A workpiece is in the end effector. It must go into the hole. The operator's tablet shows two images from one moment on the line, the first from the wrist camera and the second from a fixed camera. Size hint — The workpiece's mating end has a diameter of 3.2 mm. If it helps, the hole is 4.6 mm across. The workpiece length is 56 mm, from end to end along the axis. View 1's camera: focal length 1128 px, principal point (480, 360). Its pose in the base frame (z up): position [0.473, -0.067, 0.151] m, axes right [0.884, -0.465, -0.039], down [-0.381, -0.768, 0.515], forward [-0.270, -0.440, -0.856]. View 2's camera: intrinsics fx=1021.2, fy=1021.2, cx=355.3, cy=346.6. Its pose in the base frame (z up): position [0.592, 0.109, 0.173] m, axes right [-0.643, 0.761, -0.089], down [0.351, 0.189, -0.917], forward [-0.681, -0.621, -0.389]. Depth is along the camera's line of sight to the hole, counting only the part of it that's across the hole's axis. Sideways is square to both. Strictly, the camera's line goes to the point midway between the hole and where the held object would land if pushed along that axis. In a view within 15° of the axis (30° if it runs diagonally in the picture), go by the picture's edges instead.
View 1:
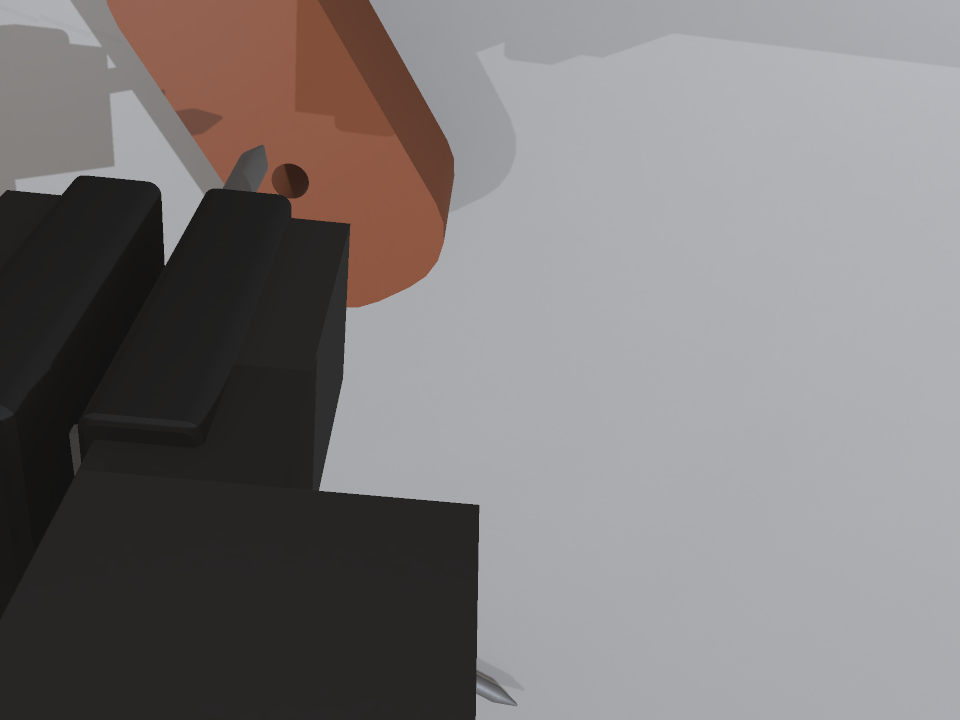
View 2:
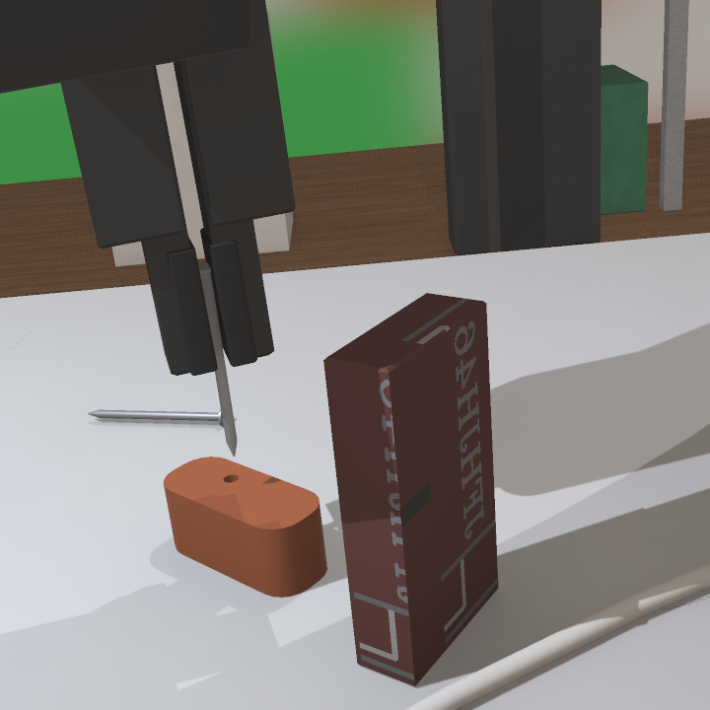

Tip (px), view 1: (262, 146)
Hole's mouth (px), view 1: (290, 181)
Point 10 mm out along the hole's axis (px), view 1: (274, 214)
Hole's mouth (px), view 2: (231, 478)
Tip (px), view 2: (234, 456)
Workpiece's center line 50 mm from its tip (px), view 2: (207, 289)
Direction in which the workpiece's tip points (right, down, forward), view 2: [0.10, 0.93, 0.35]
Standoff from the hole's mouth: 11.8 mm
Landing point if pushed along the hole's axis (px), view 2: (239, 491)
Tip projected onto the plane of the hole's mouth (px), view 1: (282, 111)
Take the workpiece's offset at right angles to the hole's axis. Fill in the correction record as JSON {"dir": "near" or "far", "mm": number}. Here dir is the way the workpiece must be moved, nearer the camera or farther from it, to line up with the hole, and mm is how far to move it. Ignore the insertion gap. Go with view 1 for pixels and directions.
{"dir": "far", "mm": 7.5}
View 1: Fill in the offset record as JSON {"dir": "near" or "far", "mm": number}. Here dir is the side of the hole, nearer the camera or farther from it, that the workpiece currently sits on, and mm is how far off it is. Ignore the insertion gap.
{"dir": "near", "mm": 7.5}
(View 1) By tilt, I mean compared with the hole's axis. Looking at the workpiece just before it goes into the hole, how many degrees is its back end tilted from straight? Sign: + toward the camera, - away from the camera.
-2°
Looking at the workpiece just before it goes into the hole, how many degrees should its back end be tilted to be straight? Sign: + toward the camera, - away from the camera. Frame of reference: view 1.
+2°
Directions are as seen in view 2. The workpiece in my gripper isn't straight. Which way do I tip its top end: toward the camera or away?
Toward the camera.
